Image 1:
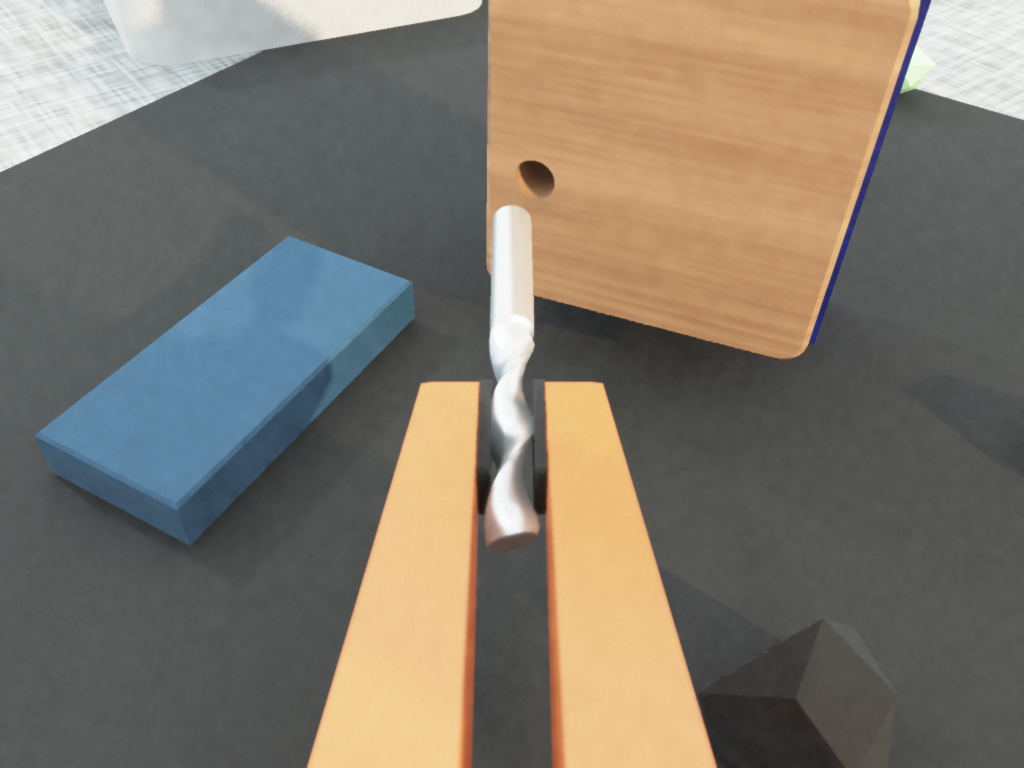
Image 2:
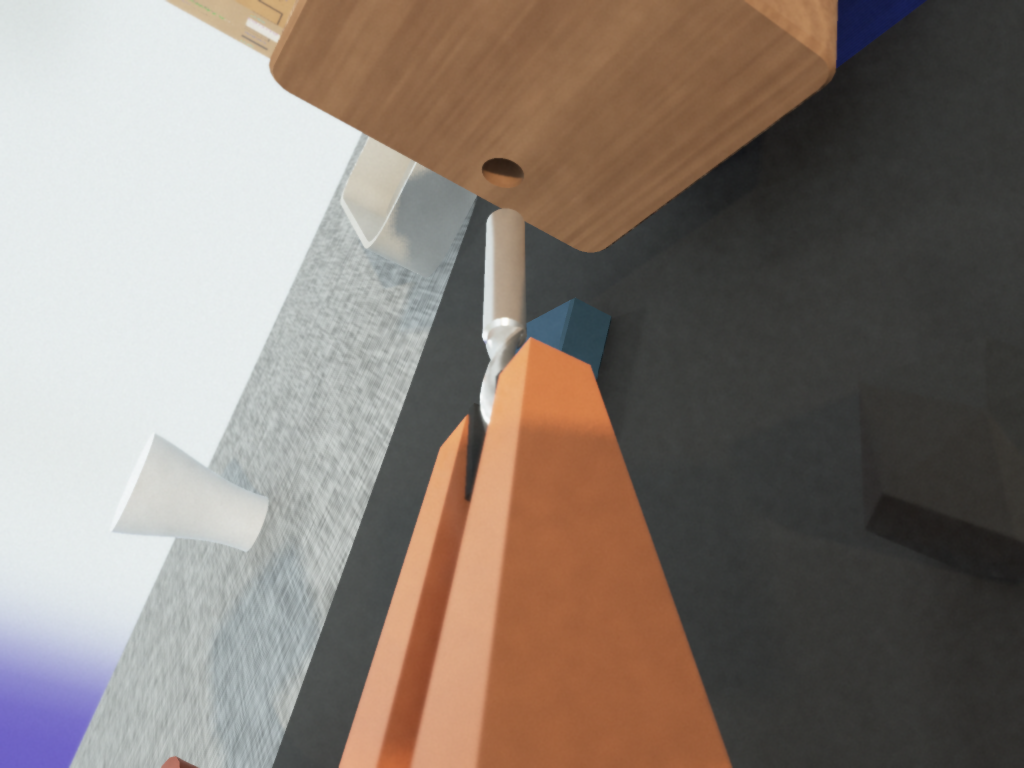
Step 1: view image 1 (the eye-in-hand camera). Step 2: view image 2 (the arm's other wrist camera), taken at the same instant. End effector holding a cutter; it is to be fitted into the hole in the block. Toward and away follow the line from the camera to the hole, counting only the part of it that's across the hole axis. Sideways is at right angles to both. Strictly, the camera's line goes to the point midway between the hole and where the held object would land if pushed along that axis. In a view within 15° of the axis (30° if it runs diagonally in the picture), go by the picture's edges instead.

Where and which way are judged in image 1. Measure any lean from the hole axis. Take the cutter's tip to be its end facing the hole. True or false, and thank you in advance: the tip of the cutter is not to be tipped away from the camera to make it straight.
True

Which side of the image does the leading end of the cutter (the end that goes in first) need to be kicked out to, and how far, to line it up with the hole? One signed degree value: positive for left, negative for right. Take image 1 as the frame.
-18°

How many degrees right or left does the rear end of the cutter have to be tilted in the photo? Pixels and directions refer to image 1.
18° left.

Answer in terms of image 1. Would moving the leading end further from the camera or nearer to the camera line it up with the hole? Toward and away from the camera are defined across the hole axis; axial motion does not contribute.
nearer

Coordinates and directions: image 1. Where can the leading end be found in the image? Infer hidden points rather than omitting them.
[511, 219]

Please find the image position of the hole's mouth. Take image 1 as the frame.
[534, 179]

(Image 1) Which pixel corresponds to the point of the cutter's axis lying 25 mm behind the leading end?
[511, 320]

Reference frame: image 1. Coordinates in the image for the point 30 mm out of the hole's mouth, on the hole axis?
[460, 286]

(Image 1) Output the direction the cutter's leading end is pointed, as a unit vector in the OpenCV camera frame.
[0.00, -0.68, 0.73]

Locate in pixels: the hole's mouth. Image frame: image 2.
[502, 173]

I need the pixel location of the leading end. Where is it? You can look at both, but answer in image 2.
[505, 222]

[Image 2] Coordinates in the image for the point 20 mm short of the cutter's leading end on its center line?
[505, 301]

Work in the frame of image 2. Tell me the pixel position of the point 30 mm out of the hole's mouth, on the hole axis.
[463, 330]

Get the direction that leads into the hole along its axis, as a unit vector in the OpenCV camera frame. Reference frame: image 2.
[0.18, -0.86, 0.47]

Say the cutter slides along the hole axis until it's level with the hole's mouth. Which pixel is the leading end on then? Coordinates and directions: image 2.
[515, 183]

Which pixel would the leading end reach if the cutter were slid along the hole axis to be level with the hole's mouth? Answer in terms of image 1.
[530, 193]

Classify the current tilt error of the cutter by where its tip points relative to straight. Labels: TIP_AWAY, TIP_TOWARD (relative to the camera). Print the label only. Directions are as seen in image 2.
TIP_AWAY

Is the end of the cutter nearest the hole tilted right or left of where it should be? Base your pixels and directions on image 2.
left
